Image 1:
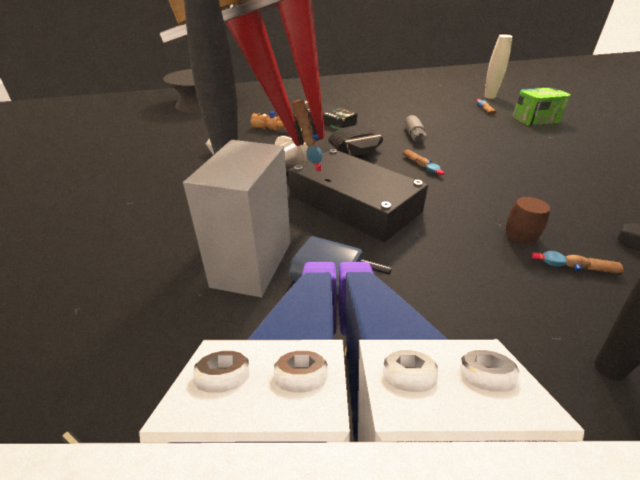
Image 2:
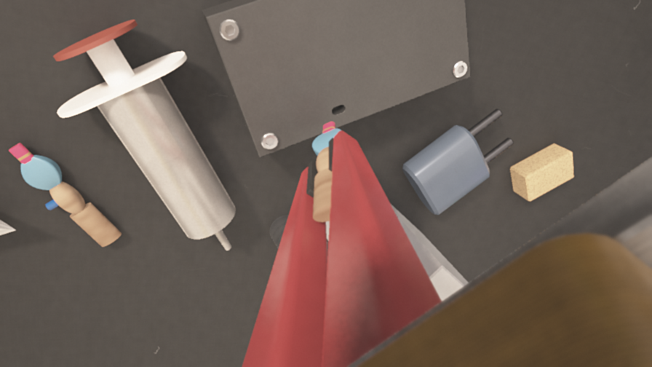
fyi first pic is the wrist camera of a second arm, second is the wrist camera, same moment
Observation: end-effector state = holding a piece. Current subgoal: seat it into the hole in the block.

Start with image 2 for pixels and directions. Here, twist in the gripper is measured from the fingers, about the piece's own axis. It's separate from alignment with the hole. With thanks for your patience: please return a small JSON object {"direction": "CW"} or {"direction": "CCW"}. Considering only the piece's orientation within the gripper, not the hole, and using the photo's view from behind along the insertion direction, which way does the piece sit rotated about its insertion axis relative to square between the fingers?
{"direction": "CW"}
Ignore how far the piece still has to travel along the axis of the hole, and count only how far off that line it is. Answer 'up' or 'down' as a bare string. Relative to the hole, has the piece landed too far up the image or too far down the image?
down
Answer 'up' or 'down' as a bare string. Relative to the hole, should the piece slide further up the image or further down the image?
up
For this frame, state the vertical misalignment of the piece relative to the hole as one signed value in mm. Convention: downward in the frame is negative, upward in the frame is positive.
-3 mm
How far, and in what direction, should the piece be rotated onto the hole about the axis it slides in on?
12 degrees clockwise
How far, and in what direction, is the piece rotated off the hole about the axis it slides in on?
12 degrees counterclockwise
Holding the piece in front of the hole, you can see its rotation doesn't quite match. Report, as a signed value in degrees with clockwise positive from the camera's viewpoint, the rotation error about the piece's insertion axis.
-12 degrees
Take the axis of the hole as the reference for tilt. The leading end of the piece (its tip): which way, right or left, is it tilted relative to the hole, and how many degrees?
Right, 18°
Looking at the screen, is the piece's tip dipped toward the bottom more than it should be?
No
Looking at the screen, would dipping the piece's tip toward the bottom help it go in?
Yes
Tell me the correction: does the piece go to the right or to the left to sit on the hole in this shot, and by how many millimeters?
To the right, 6 millimeters
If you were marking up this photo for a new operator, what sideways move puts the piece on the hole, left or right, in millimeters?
Right, 6 mm
